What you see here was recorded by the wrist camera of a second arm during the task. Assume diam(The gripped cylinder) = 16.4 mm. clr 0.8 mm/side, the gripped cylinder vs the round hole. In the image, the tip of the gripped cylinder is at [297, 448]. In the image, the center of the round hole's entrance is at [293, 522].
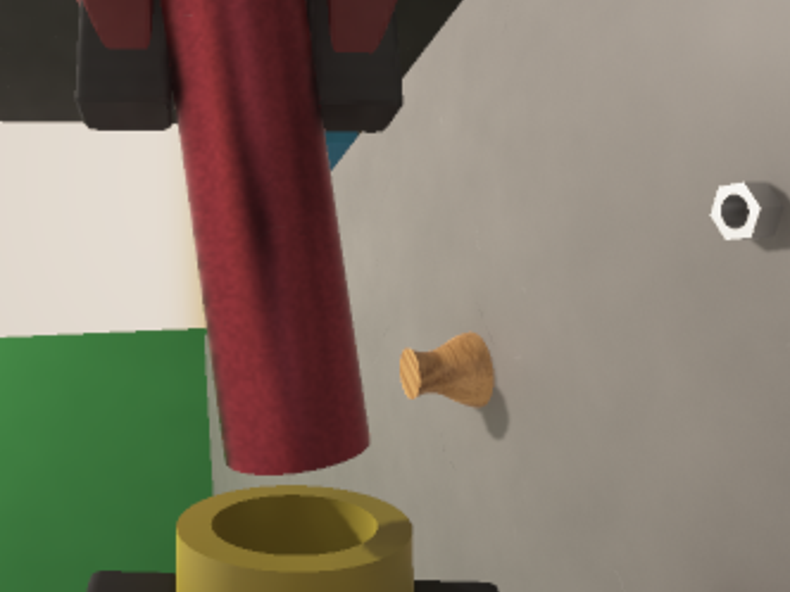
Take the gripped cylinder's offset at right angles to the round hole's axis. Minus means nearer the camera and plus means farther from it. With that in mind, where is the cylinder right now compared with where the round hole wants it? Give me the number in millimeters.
+2.1 mm
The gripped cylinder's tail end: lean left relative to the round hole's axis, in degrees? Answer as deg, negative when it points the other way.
+8
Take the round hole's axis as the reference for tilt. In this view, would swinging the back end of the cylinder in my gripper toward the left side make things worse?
Yes
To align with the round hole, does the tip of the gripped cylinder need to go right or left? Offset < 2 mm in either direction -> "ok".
ok
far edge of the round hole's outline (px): [294, 495]
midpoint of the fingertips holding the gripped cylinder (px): [240, 117]
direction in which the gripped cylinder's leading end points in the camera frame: [0.14, 0.99, -0.05]
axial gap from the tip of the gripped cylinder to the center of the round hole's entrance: 7.2 mm
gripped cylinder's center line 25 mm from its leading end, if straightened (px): [296, 224]
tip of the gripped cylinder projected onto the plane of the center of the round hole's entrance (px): [297, 515]
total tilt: 8°
